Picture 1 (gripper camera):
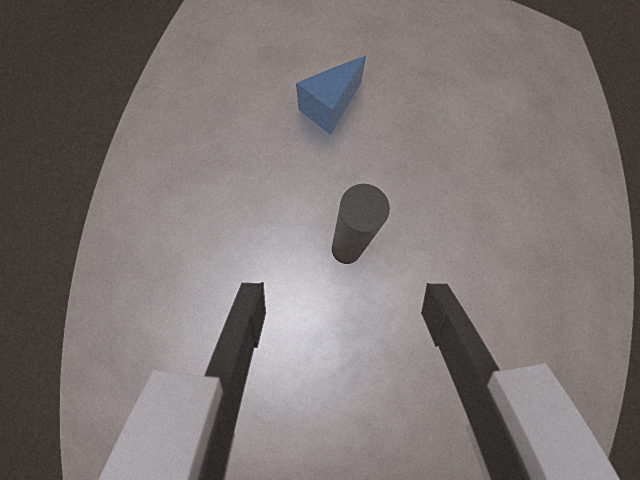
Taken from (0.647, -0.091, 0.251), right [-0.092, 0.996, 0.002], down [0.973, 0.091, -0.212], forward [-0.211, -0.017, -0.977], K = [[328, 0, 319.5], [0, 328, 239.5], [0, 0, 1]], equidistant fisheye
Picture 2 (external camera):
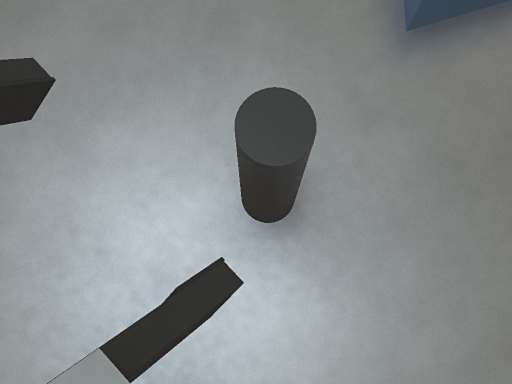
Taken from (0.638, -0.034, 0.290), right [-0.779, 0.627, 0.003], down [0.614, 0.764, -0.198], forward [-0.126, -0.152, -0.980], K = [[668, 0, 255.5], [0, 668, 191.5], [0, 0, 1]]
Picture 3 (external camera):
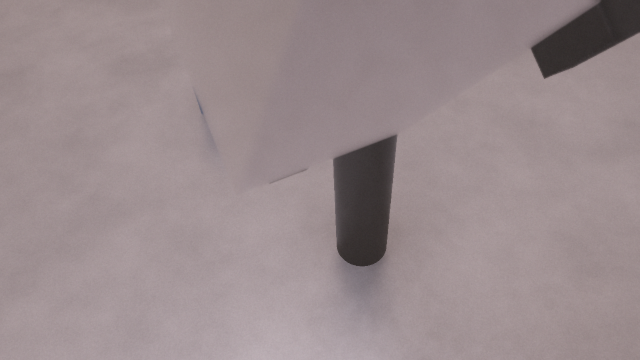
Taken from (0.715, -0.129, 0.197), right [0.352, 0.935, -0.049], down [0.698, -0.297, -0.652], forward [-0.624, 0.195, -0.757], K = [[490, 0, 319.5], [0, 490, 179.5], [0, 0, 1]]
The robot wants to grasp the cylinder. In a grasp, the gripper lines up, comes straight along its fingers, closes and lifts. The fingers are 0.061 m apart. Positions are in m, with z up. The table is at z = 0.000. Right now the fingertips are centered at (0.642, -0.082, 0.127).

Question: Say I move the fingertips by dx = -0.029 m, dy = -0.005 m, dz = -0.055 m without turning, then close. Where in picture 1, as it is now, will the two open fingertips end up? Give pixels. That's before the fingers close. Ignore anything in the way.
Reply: (278, 248) and (386, 250)

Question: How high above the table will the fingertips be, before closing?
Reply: 0.072 m

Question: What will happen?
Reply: A finger catches its edge, and pushes it aside.

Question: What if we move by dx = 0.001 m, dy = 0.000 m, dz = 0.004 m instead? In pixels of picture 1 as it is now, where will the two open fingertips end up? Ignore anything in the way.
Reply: (263, 299) and (427, 299)

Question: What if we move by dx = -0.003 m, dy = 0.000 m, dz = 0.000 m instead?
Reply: (266, 290) and (424, 290)
